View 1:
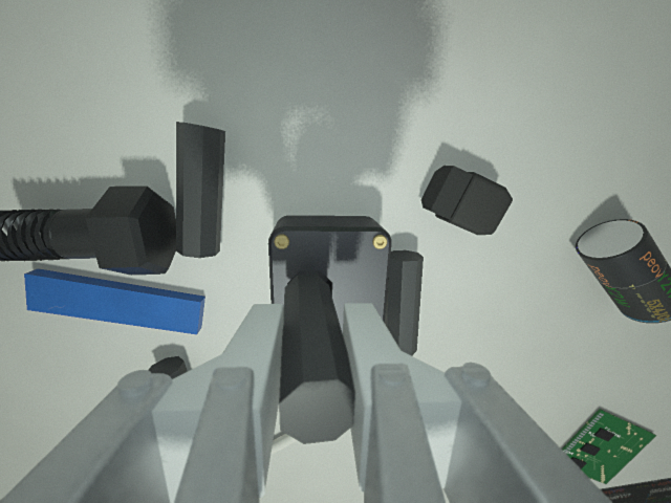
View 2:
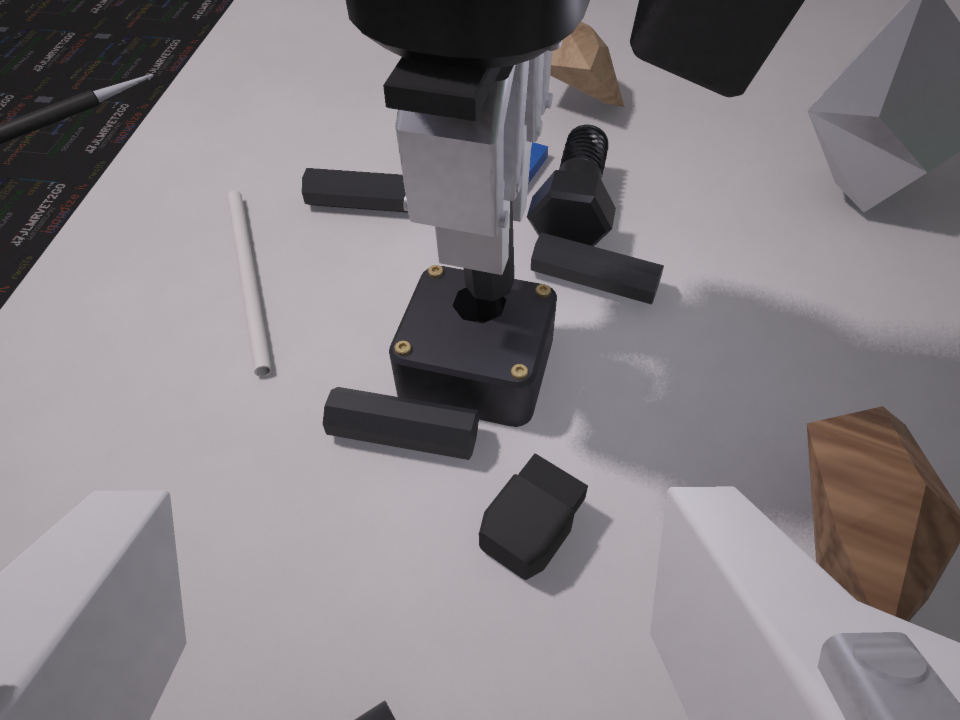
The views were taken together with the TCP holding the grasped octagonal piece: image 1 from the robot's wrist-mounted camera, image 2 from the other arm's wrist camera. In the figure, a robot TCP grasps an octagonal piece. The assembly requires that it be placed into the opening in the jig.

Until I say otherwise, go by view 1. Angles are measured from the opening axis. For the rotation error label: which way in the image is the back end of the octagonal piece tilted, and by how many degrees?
Right, 3°
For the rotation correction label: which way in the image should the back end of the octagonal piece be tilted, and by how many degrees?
Left, 3°
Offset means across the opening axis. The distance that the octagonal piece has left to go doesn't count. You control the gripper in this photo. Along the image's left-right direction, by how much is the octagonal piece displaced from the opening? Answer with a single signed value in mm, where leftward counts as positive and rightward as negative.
+1 mm
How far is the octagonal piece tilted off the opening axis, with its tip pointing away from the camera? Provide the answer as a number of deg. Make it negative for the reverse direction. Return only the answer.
-1
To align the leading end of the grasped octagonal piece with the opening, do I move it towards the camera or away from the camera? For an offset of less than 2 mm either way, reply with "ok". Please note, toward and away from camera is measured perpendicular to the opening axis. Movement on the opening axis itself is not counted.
Away
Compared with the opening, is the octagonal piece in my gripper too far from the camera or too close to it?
It's too close to the camera.
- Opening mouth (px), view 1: [310, 291]
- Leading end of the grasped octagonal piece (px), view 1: [307, 294]
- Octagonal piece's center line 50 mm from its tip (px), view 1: [319, 408]
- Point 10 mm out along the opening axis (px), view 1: [310, 302]
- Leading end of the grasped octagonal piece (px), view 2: [490, 282]
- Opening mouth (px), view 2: [479, 302]
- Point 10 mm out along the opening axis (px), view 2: [479, 283]
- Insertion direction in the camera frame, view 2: [0.02, 0.61, 0.79]
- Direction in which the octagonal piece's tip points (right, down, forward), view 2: [0.06, 0.57, 0.82]
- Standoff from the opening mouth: 10 mm
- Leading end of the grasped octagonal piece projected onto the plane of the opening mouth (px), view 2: [490, 302]
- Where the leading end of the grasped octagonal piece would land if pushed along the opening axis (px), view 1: [307, 282]
